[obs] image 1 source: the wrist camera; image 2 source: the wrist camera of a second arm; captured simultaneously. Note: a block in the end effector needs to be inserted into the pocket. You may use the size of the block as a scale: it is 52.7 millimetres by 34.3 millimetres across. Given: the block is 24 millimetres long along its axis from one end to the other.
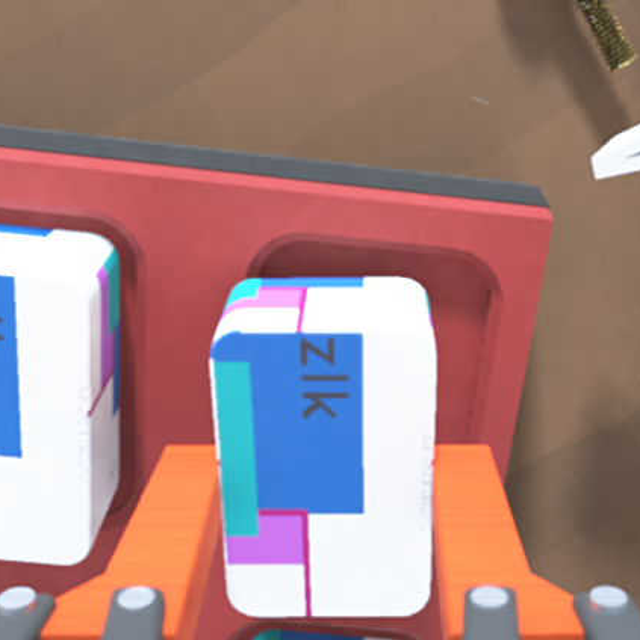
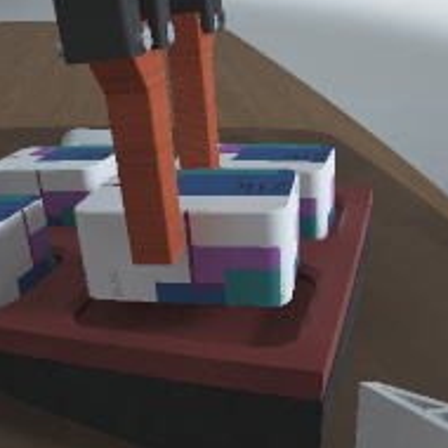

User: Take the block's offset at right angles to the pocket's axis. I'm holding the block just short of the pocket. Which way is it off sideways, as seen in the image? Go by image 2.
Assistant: Right.
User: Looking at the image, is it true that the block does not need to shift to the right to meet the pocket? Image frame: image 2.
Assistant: Yes
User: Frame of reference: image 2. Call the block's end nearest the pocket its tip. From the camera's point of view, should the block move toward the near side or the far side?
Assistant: Toward the near side.
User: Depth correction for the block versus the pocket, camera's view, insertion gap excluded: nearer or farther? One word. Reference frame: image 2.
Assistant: nearer
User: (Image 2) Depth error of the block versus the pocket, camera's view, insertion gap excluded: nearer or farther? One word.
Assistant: farther
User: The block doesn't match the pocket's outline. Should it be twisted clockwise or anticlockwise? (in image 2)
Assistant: clockwise
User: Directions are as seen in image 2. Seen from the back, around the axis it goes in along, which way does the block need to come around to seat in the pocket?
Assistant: Clockwise
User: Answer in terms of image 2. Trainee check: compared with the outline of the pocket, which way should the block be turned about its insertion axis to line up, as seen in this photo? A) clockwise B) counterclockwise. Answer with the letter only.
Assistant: A
